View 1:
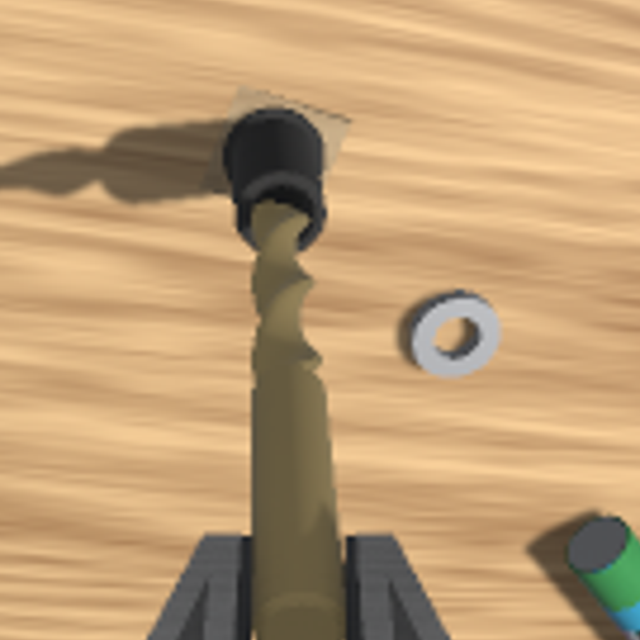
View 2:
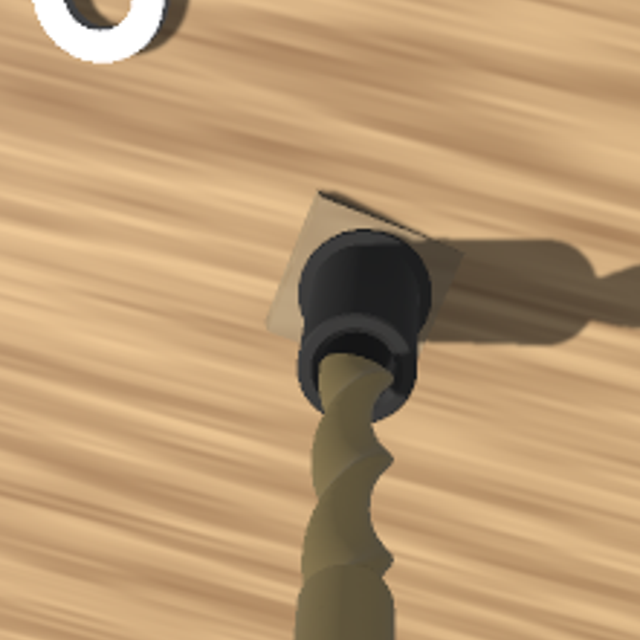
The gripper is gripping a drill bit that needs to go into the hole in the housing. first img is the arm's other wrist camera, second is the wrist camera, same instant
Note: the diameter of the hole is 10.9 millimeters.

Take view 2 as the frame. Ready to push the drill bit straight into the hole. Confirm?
Yes. It's lined up and straight, so push it straight in.
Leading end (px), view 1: [280, 215]
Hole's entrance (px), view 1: [280, 215]
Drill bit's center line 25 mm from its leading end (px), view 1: [283, 272]
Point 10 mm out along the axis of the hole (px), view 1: [282, 236]
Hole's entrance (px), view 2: [356, 370]
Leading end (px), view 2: [356, 371]
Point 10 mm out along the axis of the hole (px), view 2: [353, 398]
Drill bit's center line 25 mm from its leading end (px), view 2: [353, 445]
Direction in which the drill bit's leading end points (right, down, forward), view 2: [0.03, -0.39, 0.92]
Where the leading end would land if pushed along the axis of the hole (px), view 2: [356, 371]
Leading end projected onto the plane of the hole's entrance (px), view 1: [280, 215]
